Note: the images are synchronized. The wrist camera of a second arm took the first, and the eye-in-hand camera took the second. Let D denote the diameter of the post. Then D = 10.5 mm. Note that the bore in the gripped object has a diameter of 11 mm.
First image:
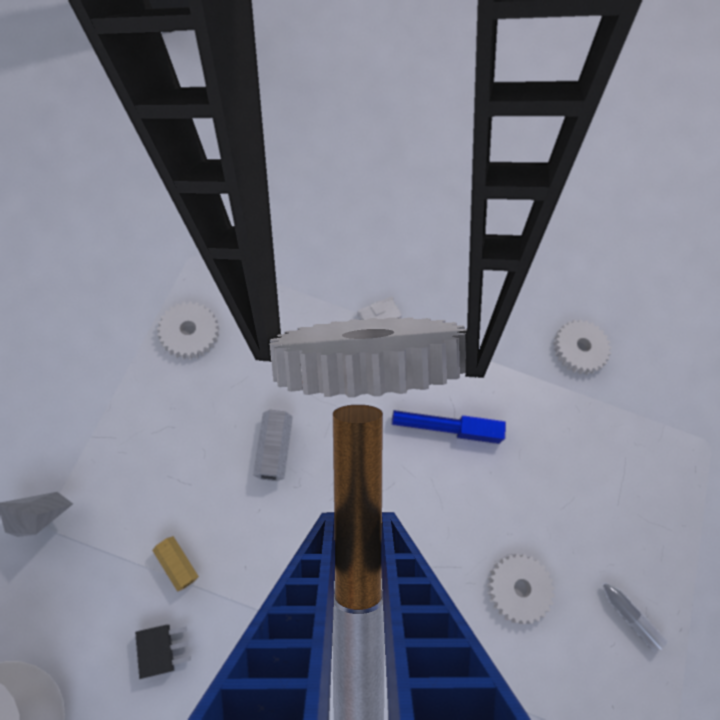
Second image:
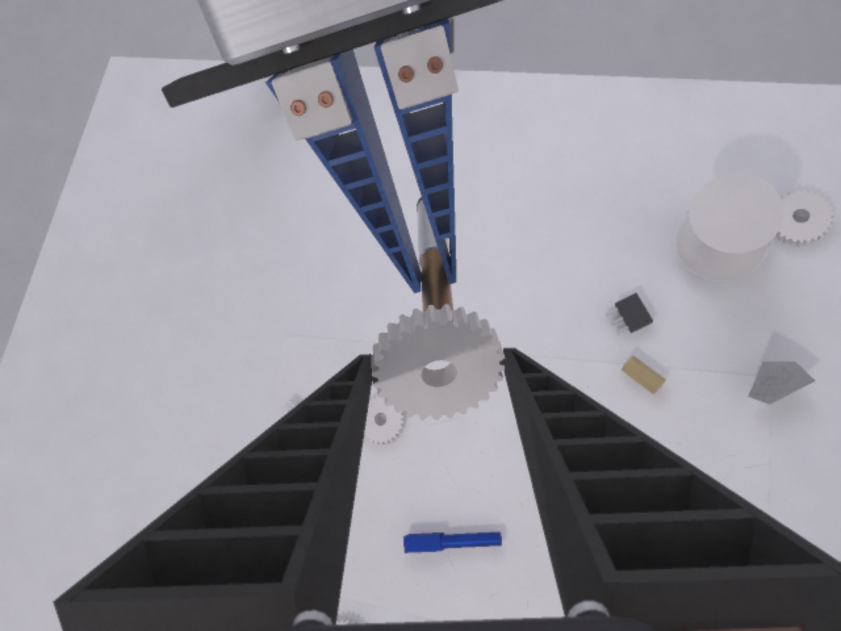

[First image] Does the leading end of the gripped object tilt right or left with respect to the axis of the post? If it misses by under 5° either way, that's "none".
none

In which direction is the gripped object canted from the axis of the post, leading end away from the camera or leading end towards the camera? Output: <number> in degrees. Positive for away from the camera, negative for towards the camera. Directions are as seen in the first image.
-4.4

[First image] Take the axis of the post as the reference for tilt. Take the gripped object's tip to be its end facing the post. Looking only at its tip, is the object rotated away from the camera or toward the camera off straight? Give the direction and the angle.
Toward the camera, 4.4°

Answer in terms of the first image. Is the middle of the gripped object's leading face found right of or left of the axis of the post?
Right

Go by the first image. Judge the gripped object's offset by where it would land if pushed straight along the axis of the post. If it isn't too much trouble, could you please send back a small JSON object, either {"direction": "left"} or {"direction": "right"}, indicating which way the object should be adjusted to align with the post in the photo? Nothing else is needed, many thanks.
{"direction": "left"}

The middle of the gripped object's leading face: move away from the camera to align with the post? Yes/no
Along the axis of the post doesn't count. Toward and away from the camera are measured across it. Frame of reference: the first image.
No

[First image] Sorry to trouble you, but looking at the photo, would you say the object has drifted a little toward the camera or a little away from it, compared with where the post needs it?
away
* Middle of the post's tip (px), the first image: [357, 413]
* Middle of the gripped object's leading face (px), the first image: [370, 370]
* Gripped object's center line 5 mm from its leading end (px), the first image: [368, 347]
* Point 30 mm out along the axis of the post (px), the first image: [357, 269]
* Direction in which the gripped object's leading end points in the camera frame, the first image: [0.06, 0.97, 0.22]
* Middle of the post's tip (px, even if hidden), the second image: [439, 328]
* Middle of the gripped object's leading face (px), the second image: [436, 356]
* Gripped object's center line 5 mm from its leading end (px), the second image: [438, 367]
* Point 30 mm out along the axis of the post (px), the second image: [443, 391]
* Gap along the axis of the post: 7.8 mm
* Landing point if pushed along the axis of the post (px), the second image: [435, 341]
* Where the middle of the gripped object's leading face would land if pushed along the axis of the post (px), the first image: [370, 404]
